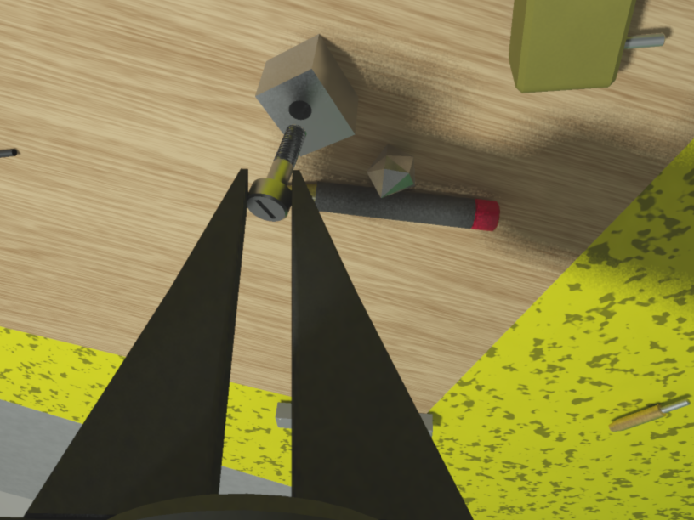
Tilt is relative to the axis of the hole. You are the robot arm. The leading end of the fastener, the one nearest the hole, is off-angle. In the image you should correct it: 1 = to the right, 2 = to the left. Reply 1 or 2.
2

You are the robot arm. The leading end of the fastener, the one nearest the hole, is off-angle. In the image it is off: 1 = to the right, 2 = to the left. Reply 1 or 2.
1

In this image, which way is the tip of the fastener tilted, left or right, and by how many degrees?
Right, 7 degrees

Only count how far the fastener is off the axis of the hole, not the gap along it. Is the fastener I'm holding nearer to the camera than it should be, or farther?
It's farther than it should be.

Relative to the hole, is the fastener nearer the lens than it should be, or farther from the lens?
Farther

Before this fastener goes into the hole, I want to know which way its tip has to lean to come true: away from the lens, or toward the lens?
Away from the lens

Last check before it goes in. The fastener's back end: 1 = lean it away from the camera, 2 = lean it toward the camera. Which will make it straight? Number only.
2
